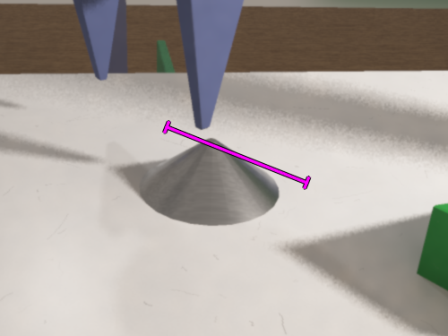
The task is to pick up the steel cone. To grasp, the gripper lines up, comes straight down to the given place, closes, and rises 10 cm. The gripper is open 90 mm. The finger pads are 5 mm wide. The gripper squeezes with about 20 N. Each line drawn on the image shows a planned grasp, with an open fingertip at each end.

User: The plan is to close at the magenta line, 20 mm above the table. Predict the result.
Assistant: It slips out of the fingers as they lift.
